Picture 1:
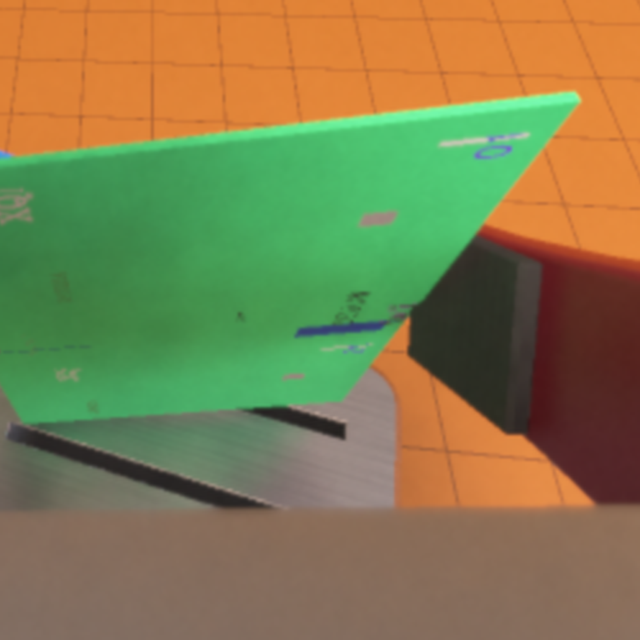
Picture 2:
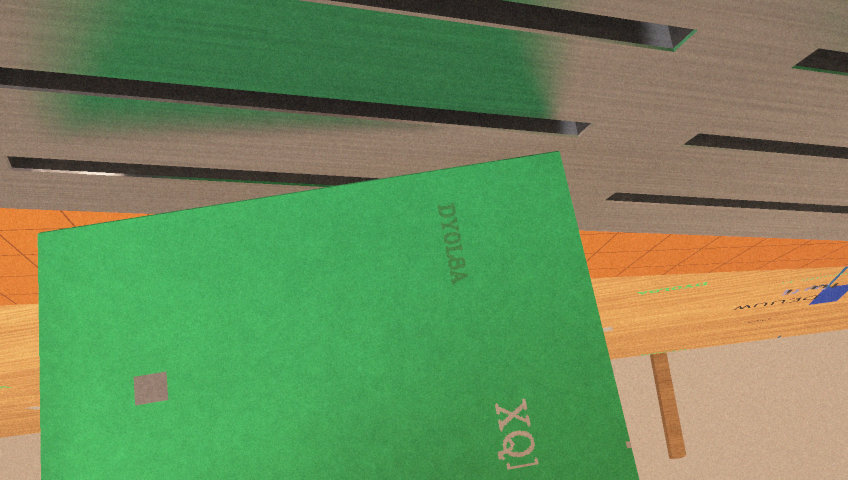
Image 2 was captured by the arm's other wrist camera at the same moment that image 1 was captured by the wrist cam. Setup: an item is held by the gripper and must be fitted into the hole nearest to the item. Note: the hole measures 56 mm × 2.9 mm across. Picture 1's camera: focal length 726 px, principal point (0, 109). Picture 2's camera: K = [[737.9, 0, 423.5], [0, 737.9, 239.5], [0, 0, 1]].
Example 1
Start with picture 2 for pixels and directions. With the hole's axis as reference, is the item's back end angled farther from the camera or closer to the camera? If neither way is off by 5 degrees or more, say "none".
none
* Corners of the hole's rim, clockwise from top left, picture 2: (6, 157), (522, 187), (512, 196), (11, 169)

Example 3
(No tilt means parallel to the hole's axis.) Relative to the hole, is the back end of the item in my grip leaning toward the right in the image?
Yes

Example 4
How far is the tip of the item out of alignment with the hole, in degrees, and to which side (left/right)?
5 degrees, left

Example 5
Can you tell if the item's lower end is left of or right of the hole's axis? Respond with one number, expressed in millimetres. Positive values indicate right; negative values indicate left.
1.2

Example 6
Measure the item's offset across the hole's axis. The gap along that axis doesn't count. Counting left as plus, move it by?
1.2 mm
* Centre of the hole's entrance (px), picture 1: (181, 384)

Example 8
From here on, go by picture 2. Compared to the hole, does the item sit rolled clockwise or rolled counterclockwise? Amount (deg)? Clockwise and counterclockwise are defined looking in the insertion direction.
19 degrees counterclockwise

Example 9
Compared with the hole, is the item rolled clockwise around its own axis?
No

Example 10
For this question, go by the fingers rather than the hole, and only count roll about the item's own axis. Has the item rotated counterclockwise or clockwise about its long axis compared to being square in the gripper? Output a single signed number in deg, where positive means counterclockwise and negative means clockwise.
1
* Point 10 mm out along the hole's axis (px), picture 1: (188, 369)
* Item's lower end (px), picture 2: (303, 191)
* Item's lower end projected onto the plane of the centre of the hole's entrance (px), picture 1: (175, 415)

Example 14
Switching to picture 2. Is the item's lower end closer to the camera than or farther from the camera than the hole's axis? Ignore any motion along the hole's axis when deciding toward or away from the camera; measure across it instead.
Closer

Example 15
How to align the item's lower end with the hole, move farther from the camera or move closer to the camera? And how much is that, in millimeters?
5.5 mm farther
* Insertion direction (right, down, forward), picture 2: [-0.09, -0.94, 0.33]
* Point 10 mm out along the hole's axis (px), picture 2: (294, 264)
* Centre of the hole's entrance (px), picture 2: (291, 179)
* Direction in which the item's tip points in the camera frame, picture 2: [-0.17, -0.94, 0.29]
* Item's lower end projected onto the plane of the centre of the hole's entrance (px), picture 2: (302, 157)
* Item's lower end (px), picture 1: (178, 410)

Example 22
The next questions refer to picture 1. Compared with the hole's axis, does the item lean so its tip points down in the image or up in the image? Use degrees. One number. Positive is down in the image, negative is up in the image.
2

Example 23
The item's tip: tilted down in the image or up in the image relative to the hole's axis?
Down

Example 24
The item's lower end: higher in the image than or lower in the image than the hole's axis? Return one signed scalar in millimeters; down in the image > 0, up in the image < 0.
5.3

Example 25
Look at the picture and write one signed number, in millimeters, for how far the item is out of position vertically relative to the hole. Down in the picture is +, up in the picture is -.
+5.3 mm
